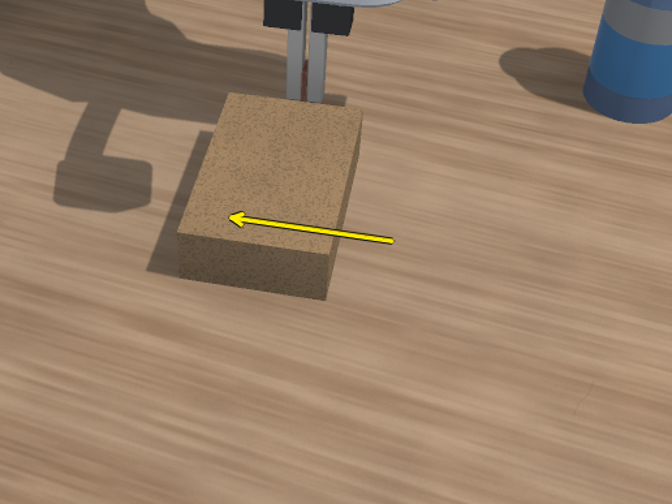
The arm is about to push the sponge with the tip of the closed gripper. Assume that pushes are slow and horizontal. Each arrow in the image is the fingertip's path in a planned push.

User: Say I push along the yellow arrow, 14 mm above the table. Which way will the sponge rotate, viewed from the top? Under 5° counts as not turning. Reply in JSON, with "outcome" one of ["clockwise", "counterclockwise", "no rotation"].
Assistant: {"outcome": "clockwise"}
